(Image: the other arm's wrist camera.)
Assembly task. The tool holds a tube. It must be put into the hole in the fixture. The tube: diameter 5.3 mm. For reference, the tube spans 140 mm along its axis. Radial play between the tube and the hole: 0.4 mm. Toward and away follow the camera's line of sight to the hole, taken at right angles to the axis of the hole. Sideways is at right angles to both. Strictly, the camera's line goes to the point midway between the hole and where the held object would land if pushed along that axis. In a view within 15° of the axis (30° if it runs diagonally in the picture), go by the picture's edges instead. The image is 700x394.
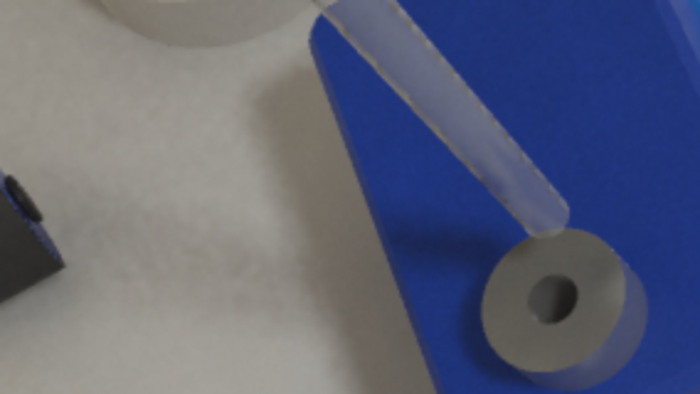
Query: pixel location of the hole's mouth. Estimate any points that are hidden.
(552, 299)
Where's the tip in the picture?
(546, 216)
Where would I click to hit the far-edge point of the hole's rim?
(536, 283)
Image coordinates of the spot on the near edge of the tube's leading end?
(561, 230)
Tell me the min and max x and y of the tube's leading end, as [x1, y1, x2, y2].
[523, 194, 569, 238]
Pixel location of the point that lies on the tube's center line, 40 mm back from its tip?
(375, 24)
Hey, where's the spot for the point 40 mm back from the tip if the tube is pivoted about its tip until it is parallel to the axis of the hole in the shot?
(342, 16)
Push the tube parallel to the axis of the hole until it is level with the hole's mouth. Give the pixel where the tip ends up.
(575, 244)
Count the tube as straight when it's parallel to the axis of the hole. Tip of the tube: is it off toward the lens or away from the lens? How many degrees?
Away from the lens, 4°
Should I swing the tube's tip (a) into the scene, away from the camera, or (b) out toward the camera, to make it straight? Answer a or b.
b
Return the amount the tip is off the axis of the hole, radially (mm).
7 mm
